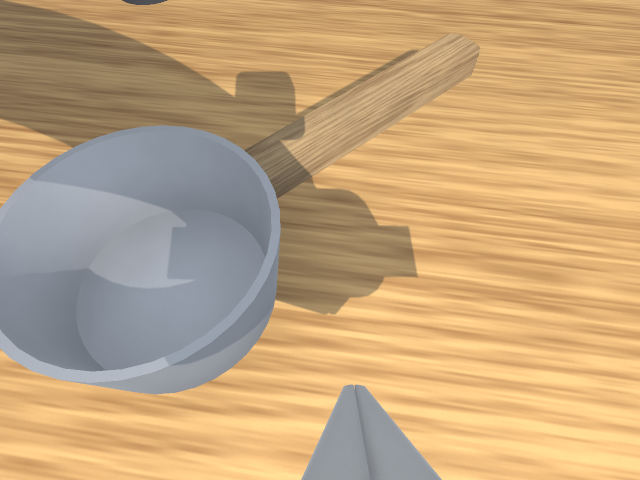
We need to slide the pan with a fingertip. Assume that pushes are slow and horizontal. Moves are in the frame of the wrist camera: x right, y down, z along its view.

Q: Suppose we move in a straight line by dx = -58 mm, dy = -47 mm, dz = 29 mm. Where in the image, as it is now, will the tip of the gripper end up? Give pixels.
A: [201, 244]

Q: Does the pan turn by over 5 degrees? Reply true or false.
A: false
